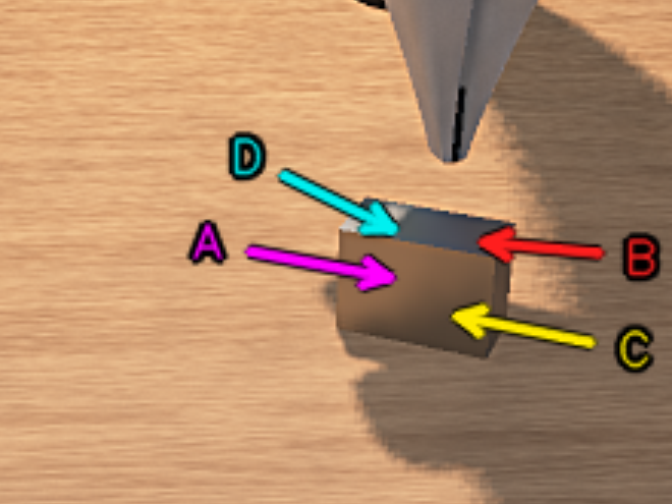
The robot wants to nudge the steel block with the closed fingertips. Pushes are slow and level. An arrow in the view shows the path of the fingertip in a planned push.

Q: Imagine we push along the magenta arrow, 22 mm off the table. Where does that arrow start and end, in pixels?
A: From [250, 251] to [388, 277]

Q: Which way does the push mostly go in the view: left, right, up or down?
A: right

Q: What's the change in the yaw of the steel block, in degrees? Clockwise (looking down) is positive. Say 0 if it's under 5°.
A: -17
